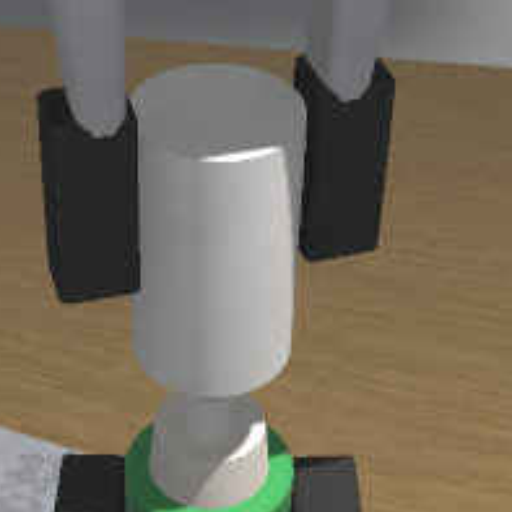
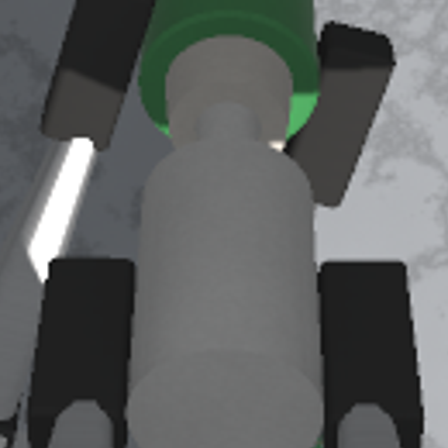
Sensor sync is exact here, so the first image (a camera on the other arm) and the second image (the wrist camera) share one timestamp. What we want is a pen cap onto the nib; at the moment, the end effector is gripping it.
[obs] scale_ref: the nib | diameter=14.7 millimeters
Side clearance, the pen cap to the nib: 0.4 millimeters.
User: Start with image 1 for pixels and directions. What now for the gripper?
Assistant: It's lined up and straight, so guide it straight on.
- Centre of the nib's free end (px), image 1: (210, 391)
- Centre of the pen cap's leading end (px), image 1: (211, 343)
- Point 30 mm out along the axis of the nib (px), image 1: (215, 184)
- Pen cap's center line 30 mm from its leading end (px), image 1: (216, 121)
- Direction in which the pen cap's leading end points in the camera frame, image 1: [-0.02, 0.89, 0.46]
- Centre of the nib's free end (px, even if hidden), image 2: (228, 156)
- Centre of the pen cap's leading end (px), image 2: (227, 201)
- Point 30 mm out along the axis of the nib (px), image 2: (226, 348)
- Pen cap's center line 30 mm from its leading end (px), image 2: (225, 405)
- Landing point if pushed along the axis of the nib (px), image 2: (228, 156)
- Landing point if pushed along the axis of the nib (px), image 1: (210, 391)
